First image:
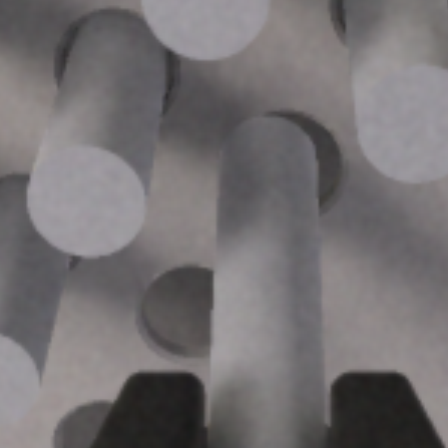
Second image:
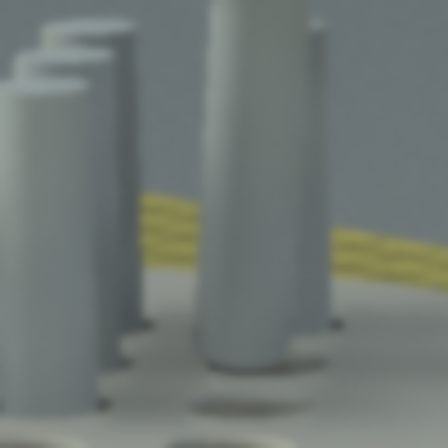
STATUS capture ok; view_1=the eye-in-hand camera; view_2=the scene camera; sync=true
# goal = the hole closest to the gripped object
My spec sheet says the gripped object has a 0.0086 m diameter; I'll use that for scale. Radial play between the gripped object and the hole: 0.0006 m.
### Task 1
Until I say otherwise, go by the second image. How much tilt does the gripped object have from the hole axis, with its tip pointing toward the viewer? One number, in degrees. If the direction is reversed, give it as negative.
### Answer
-9
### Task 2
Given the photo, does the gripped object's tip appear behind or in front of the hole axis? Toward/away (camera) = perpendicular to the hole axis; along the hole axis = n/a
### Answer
Behind
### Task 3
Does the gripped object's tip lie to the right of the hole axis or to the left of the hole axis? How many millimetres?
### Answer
Left, 2 mm
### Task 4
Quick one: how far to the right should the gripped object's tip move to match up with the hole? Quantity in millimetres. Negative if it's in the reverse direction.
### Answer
2
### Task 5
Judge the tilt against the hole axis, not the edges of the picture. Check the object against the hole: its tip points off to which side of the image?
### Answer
Left
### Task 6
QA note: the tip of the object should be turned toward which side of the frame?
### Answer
Right
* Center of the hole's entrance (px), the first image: (287, 169)
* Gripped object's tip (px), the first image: (267, 154)
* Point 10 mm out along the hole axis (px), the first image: (288, 216)
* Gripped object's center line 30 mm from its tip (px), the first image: (267, 372)
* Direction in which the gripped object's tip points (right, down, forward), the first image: [0.00, -0.70, 0.71]
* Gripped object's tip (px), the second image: (241, 353)
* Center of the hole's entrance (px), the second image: (268, 364)
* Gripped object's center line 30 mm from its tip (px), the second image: (260, 26)
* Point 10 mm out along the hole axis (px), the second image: (265, 251)
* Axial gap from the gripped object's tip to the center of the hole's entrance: 1 mm
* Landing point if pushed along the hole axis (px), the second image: (241, 362)
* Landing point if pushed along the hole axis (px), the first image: (267, 150)
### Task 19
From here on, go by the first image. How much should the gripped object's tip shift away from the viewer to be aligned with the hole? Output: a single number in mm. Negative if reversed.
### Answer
2
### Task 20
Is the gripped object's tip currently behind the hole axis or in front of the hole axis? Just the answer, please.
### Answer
In front
